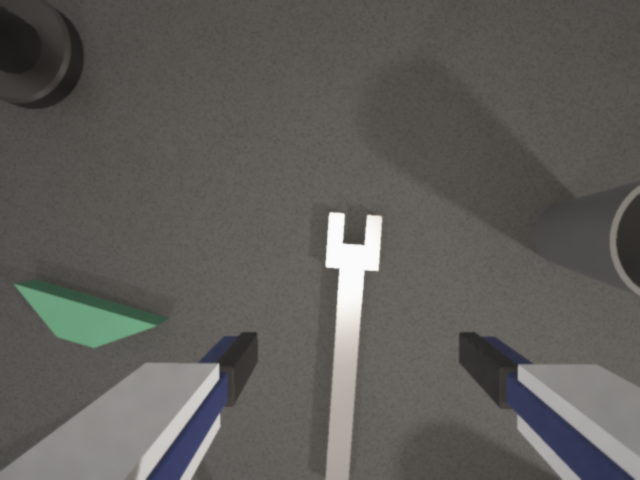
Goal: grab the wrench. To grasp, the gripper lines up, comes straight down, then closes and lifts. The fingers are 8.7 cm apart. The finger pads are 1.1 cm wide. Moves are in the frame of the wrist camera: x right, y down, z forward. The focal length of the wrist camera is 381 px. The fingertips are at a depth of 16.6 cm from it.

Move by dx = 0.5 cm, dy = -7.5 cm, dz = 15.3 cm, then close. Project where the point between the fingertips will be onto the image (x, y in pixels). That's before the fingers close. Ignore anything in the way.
[345, 206]

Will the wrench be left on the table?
Yes.
